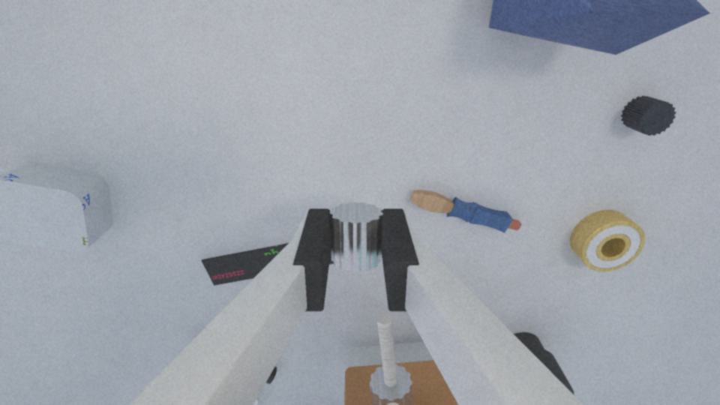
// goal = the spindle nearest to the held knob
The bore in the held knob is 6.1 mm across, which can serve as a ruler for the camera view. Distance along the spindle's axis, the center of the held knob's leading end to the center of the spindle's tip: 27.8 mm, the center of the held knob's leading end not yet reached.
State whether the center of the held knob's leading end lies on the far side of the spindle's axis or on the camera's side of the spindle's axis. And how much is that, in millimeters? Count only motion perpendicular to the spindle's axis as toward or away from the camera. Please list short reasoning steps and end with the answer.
Leading end at [356, 258], spindle at [384, 319]
Gap along the axis ≈ 27.8 mm
Pushed straight on, it lands at [363, 311]
Its miss has a component of 10.5 px away from the camera
Scale that way ≈ 1.7 px/mm
Offset = 10.5 / 1.7 = 6.2 mm
Final answer: far side, 6.2 mm
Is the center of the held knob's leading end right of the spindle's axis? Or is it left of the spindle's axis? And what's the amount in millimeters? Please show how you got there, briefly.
Leading end at [356, 258], spindle at [384, 319]
Gap along the axis ≈ 27.8 mm
Pushed straight on, it lands at [363, 311]
Its miss has a component of 19.2 px left
Scale that way ≈ 2.36 px/mm
Offset = 19.2 / 2.36 = 8.1 mm
Final answer: left, 8.1 mm
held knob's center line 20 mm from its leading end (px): [356, 212]
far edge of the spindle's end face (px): [383, 314]
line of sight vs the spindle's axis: 45 deg
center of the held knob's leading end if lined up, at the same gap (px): [378, 265]
